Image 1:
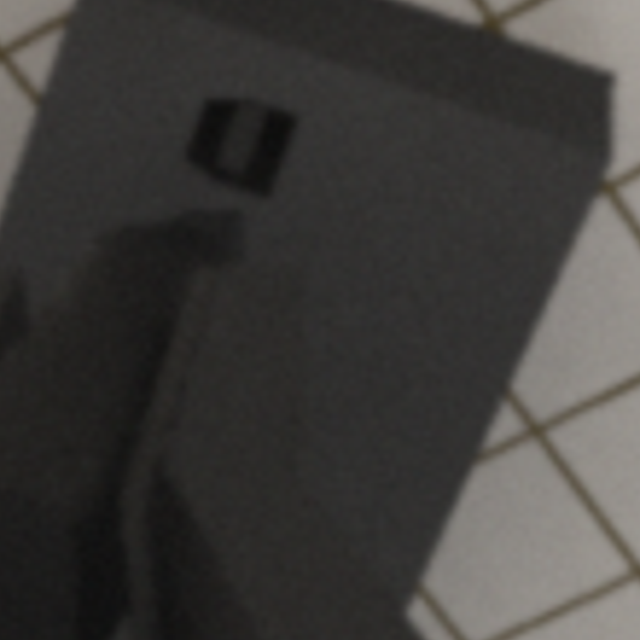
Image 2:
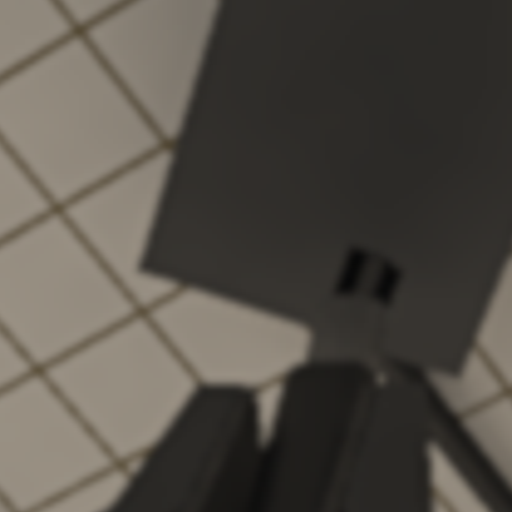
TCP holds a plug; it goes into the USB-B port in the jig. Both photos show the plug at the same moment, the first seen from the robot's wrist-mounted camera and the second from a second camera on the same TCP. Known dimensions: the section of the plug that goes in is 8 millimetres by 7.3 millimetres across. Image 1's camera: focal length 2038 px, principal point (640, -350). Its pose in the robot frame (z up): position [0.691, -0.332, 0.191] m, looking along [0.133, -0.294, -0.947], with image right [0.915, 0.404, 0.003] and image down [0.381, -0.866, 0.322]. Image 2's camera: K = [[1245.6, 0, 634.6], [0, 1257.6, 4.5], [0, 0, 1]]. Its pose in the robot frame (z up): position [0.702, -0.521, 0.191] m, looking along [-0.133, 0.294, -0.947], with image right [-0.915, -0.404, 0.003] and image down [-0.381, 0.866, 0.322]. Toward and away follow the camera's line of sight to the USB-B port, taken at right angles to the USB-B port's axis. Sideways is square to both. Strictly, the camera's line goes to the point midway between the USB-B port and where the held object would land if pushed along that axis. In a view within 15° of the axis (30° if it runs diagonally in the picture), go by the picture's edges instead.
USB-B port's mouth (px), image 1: (239, 143)
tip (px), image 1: (198, 261)
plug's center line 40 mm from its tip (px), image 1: (40, 515)
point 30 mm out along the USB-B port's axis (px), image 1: (157, 390)
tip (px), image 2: (355, 316)
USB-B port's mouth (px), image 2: (368, 281)
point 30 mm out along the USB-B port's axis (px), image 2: (313, 428)
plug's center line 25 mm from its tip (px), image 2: (314, 501)
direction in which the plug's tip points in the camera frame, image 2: [-0.01, -0.56, 0.83]
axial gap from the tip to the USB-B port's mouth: 12.3 mm
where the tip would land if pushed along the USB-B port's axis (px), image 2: (375, 264)
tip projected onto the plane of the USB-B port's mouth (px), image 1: (228, 169)

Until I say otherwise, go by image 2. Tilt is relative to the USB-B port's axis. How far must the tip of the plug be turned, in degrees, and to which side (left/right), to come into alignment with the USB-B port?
6 degrees, right

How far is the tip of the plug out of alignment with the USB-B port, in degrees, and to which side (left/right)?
6 degrees, left

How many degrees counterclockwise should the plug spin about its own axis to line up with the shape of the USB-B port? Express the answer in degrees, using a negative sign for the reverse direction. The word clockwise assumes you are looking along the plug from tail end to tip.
-22

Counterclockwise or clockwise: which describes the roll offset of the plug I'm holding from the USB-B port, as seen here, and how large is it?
Counterclockwise, 22°.

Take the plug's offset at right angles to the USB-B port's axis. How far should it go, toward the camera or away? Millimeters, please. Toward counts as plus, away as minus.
-2.7 mm

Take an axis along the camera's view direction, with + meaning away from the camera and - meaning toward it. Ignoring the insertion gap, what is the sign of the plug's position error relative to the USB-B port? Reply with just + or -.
-

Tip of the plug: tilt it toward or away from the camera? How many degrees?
Away, 14°

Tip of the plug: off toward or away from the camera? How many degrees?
Toward, 14°
